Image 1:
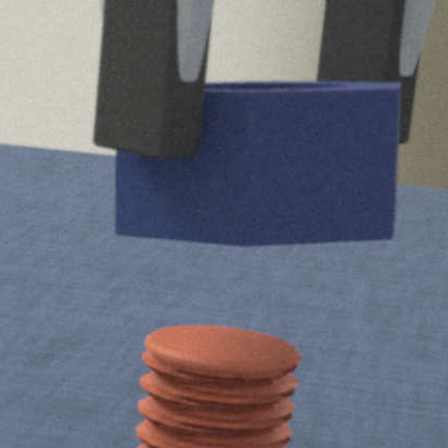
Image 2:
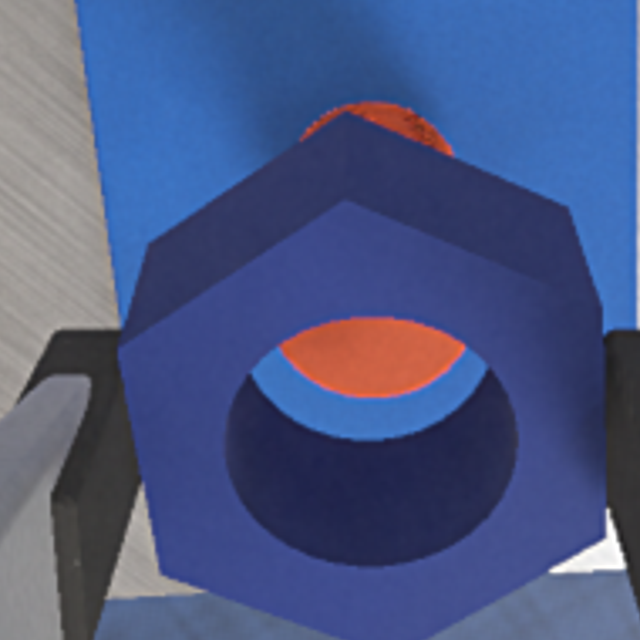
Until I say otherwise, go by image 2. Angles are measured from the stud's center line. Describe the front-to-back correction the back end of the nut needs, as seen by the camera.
Leaning toward the camera
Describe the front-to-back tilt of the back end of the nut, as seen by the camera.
Leaning away from the camera
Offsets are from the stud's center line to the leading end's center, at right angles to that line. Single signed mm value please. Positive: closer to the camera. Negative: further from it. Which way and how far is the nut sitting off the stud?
4.1
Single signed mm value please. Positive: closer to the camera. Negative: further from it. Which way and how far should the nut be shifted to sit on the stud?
-4.1
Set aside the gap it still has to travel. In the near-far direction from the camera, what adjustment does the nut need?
Move it farther from the camera.
